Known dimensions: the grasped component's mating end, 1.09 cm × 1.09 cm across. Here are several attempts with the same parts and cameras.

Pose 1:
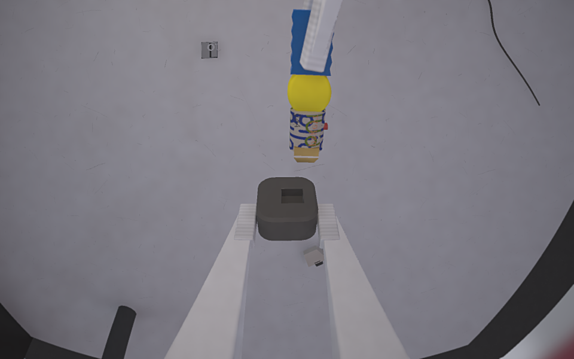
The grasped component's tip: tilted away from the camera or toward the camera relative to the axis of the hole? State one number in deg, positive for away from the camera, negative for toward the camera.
-2

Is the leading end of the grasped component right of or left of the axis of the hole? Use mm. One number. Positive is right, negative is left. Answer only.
+5.7

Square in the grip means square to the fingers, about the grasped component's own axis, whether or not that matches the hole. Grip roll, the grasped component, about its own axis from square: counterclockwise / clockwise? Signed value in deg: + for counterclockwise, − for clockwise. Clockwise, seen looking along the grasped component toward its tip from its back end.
-7
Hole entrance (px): (292, 195)
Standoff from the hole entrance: 26.4 mm

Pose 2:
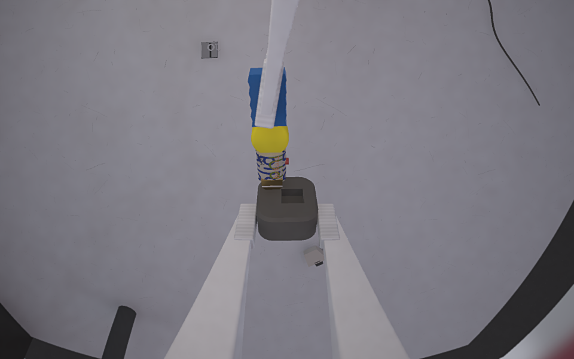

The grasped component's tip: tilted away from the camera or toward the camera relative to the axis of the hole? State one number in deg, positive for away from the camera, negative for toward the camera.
+6

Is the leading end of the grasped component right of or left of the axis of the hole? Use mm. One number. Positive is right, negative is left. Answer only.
-10.7

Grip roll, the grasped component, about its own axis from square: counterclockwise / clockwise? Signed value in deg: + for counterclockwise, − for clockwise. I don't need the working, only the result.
0
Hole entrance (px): (292, 195)
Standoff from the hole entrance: 0.9 mm

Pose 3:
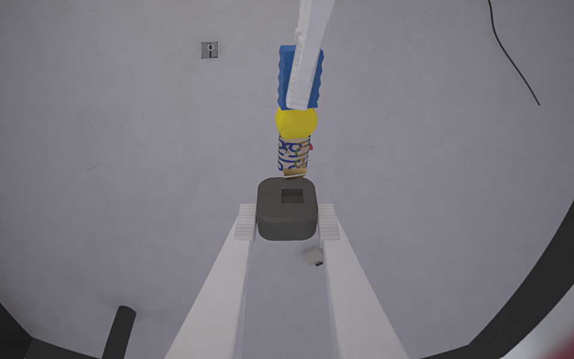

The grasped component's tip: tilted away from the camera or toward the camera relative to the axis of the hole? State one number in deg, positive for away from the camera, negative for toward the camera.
+6

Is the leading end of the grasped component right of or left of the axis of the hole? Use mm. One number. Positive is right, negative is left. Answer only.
-0.5

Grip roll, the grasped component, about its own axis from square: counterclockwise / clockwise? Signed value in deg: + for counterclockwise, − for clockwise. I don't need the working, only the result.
+13
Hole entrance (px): (292, 195)
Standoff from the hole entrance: 12.0 mm

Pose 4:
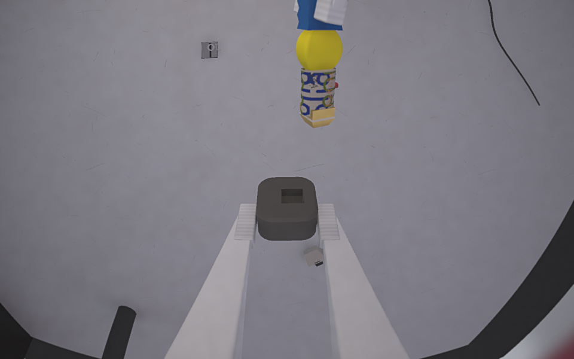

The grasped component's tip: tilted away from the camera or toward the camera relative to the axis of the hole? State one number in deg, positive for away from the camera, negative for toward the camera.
-3

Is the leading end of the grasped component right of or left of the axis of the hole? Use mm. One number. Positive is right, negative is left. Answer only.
+10.1
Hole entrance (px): (292, 195)
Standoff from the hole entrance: 44.0 mm

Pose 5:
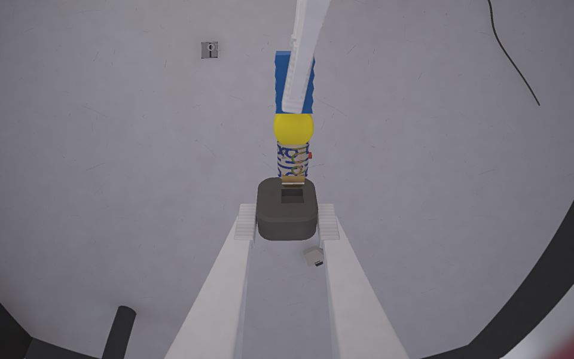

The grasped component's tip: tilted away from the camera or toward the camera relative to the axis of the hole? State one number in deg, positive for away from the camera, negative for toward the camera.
0

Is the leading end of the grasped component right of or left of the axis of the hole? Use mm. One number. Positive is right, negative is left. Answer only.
0.0

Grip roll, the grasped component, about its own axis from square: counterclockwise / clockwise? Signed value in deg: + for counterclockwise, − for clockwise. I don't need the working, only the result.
0
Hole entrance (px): (292, 195)
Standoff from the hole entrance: 8.6 mm
